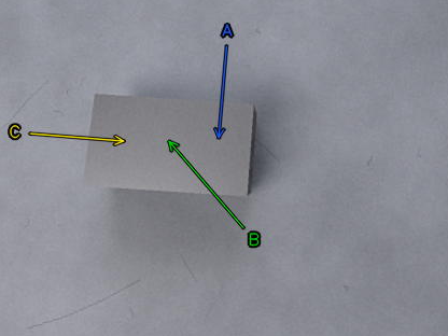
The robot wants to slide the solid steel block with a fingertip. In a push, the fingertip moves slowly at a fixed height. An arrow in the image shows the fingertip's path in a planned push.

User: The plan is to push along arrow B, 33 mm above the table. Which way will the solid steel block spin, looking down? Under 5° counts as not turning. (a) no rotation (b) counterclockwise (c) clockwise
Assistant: b
